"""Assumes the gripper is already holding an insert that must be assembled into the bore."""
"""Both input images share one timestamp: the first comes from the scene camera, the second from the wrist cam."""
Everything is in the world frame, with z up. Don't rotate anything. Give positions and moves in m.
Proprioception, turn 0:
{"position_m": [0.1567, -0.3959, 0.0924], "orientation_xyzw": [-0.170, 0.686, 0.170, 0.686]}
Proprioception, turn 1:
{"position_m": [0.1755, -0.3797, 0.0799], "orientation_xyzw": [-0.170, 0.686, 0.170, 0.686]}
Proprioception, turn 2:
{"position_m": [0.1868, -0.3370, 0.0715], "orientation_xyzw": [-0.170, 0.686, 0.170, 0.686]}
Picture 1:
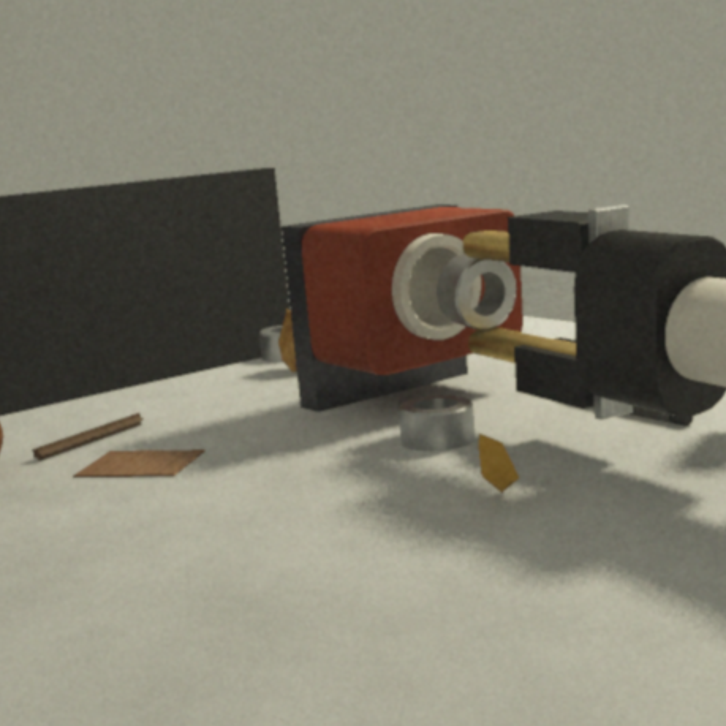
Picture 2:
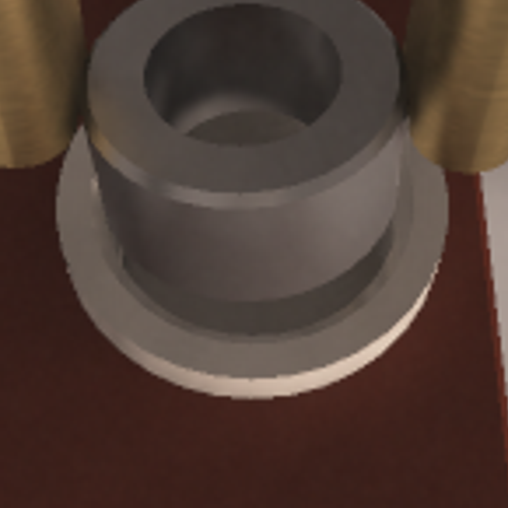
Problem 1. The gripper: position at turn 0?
[0.1567, -0.3959, 0.0924]
